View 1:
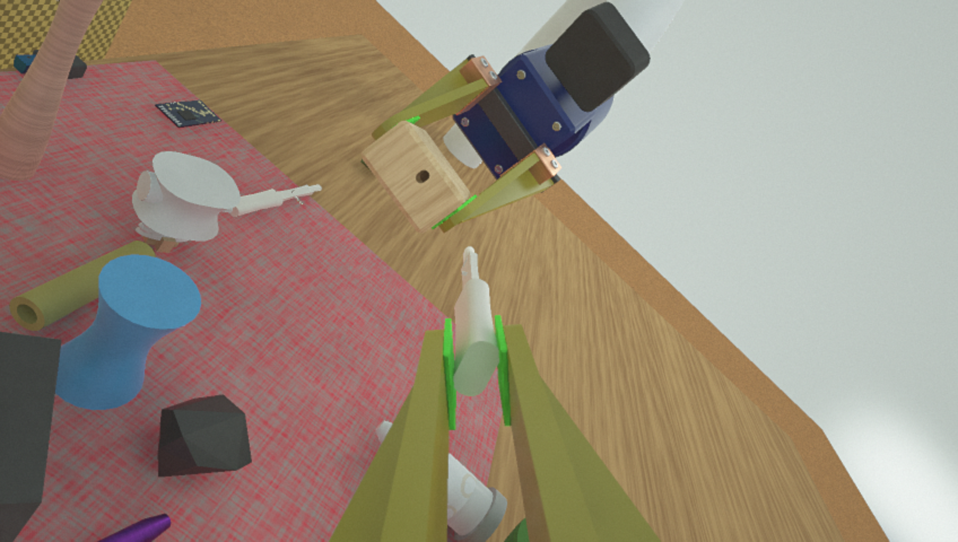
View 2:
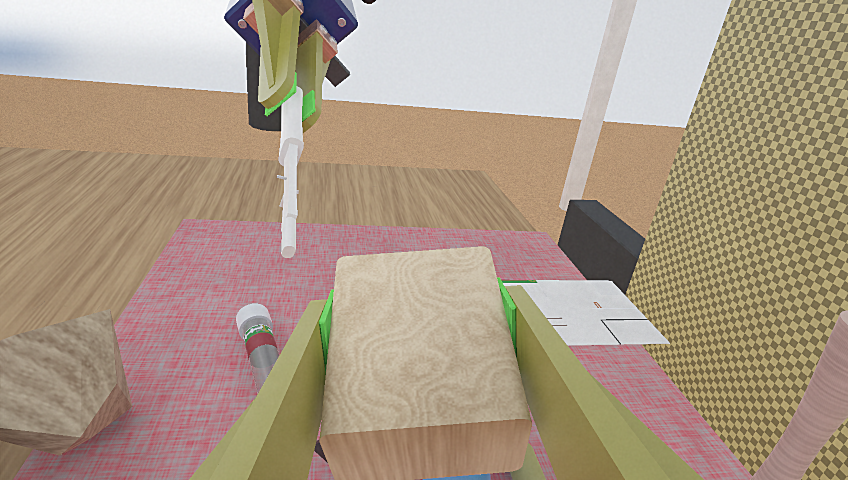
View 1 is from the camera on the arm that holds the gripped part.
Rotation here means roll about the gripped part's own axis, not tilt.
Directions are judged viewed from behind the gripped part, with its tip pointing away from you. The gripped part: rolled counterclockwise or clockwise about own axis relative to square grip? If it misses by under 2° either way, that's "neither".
Clockwise
